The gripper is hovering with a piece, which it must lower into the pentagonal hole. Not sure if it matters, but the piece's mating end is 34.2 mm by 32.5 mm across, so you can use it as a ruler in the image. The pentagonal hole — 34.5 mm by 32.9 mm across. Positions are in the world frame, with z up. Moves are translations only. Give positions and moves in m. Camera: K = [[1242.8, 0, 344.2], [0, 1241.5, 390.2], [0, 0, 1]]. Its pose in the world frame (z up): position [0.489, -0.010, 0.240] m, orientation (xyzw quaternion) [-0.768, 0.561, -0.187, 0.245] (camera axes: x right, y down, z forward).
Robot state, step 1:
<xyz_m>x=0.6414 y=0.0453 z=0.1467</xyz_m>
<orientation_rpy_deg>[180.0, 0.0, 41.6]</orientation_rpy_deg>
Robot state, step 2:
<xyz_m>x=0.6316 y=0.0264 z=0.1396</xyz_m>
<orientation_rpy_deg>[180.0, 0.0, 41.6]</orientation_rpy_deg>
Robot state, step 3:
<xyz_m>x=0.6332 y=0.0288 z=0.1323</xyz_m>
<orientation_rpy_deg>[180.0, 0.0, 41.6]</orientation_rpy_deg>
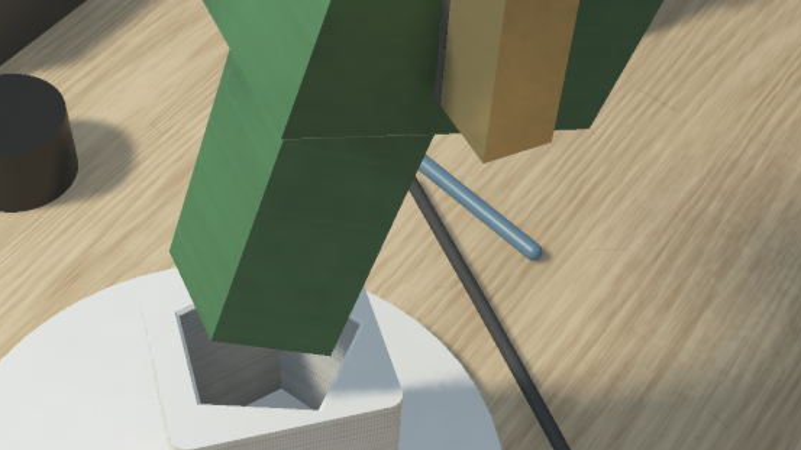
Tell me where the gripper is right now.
x=0.6332 y=0.0288 z=0.1323
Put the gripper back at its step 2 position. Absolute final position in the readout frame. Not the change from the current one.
x=0.6316 y=0.0264 z=0.1396
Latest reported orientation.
[180.0, 0.0, 41.6]
